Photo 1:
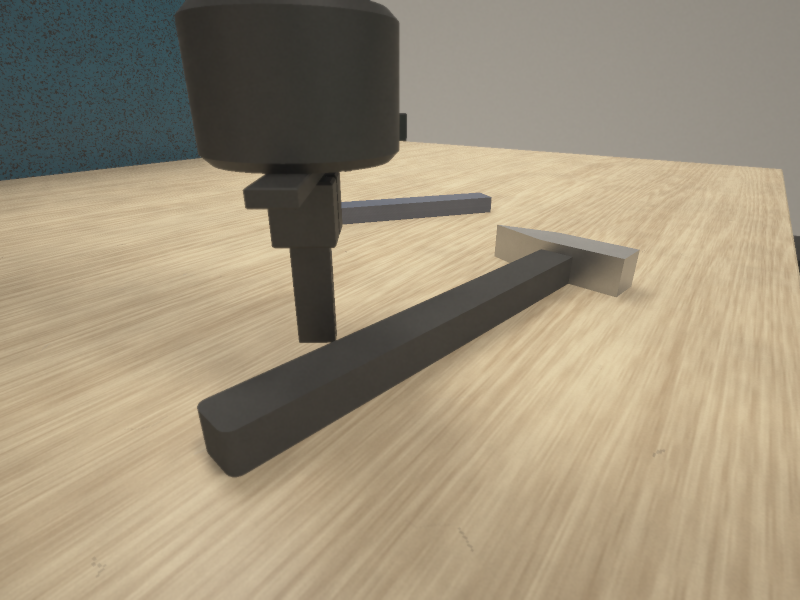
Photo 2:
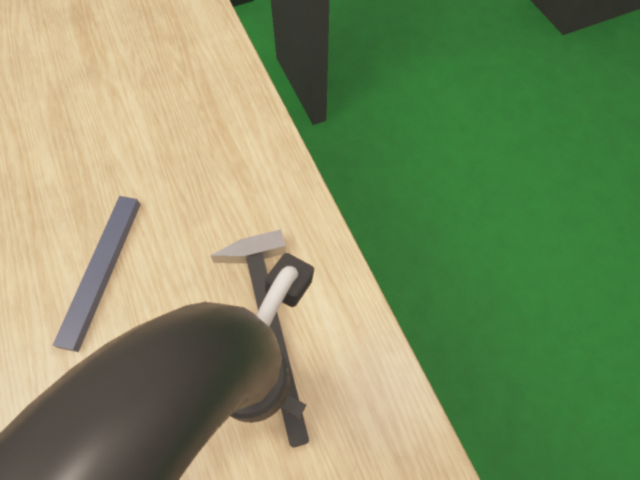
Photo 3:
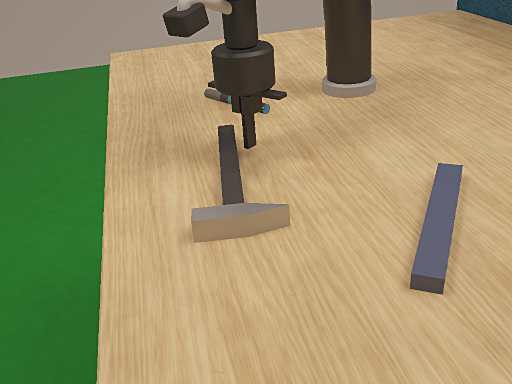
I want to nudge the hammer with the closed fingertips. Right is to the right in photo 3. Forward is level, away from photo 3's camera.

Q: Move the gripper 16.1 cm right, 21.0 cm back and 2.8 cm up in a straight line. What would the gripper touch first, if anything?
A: Nothing
